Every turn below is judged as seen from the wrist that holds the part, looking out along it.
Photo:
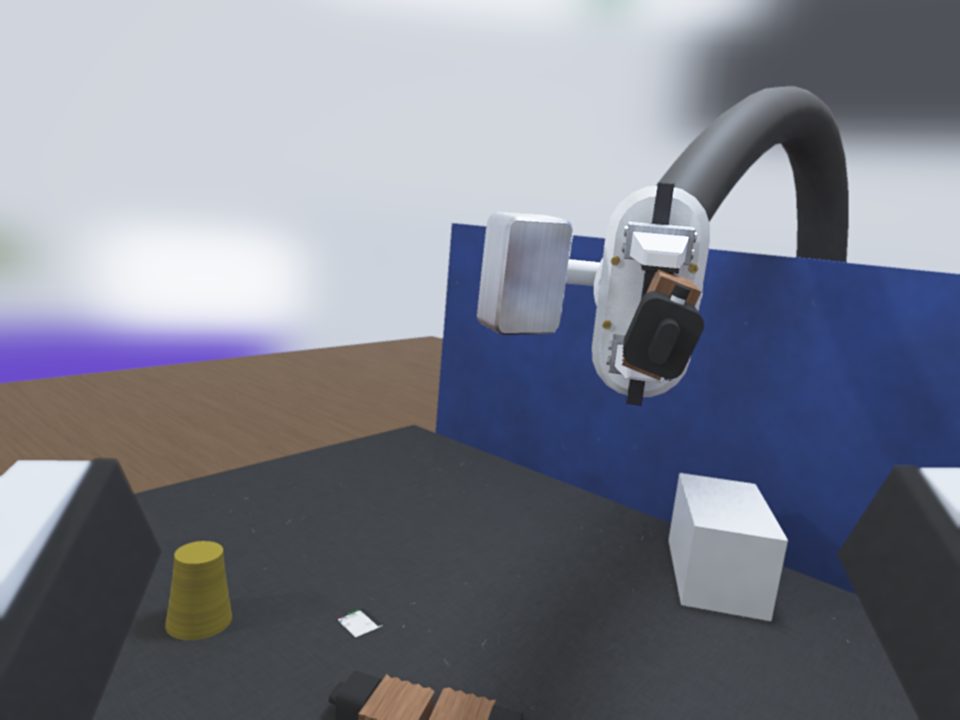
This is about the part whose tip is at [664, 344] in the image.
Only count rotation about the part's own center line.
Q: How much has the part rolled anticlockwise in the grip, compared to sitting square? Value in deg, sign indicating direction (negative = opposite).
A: 15
